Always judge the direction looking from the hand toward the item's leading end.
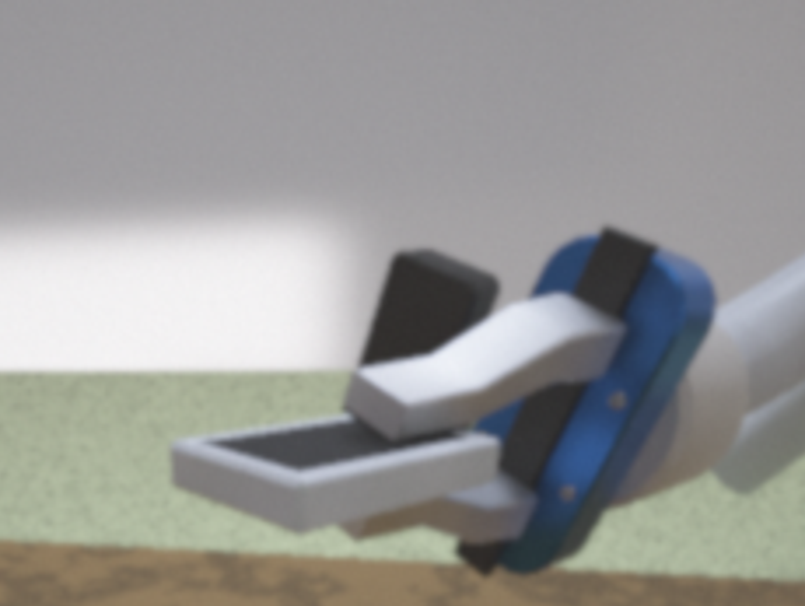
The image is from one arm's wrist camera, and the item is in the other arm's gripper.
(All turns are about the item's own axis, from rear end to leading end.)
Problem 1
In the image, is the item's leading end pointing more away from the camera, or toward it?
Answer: Toward
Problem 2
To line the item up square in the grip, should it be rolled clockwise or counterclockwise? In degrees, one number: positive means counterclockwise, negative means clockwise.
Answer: +19
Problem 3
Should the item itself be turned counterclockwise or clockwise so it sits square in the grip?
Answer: Counterclockwise
